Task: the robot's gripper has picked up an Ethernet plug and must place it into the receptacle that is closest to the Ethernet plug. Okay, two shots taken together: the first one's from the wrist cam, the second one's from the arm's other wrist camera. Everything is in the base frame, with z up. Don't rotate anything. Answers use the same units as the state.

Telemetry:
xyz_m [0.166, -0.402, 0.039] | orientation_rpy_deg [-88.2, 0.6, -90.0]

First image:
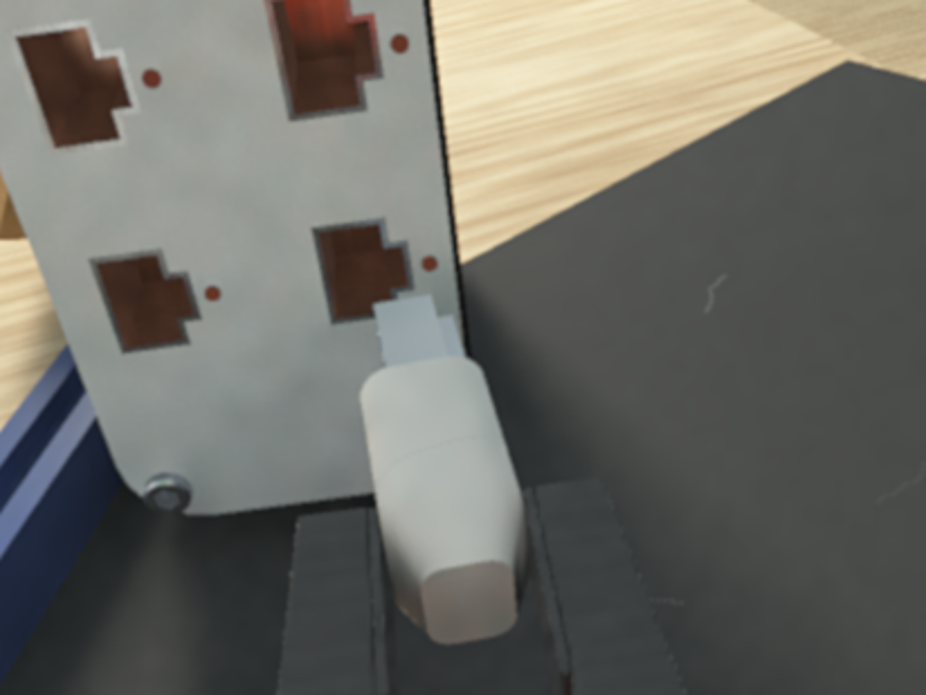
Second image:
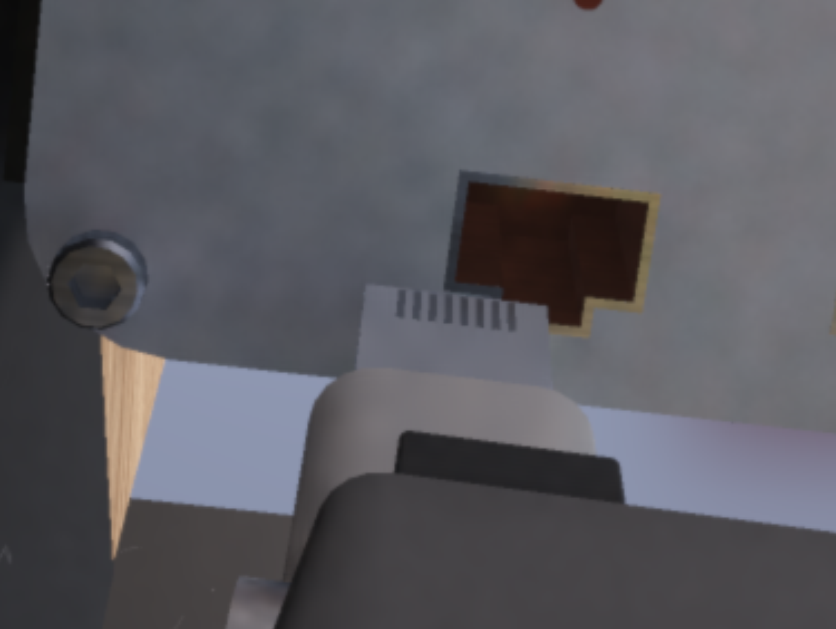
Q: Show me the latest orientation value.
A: [-88.2, 0.6, -90.0]
